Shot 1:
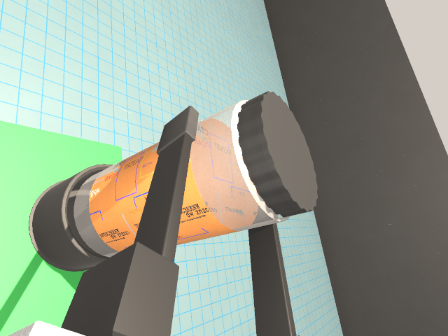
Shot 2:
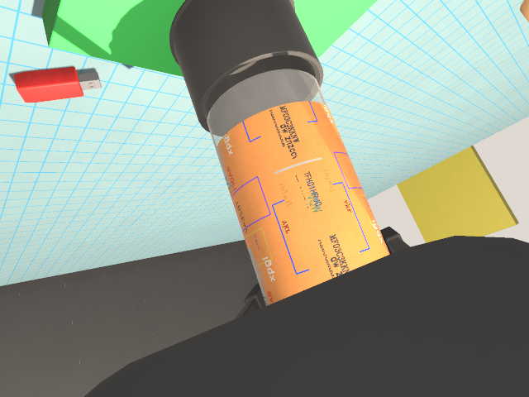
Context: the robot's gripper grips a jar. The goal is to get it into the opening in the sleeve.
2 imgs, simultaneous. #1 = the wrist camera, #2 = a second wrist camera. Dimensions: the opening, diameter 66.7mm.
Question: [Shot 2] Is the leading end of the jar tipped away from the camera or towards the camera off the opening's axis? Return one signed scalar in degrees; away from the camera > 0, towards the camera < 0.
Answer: -3
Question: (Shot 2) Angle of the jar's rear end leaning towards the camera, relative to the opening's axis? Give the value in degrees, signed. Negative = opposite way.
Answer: -3
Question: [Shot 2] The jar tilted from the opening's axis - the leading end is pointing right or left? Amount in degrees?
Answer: 2 degrees right
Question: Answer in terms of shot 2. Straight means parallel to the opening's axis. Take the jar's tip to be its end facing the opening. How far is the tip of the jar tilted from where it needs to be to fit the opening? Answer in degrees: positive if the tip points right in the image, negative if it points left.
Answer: +2°
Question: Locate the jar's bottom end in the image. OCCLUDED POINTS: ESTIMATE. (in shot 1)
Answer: (115, 213)
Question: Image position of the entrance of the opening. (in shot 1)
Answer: (113, 210)
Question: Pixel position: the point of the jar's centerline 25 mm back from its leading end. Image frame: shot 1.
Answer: (137, 205)
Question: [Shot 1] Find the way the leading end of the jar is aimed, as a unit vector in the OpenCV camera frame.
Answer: [-0.81, 0.30, 0.51]
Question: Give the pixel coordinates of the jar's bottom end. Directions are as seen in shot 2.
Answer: (262, 105)
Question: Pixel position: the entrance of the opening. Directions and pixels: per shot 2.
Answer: (262, 101)
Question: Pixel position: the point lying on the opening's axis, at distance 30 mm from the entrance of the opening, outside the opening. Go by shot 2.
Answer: (280, 146)
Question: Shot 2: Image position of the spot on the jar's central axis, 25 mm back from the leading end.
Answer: (276, 145)
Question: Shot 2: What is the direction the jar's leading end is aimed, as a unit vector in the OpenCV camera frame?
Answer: [-0.32, -0.92, 0.22]
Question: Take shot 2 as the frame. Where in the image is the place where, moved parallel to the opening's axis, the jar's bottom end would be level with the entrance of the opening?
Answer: (259, 99)
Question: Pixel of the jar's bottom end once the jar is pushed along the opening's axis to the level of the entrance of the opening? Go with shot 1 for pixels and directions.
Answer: (112, 214)
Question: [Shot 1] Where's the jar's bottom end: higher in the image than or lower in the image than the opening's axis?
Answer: Lower
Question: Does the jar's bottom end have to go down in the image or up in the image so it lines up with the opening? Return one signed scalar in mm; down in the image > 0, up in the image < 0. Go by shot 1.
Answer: -2.2
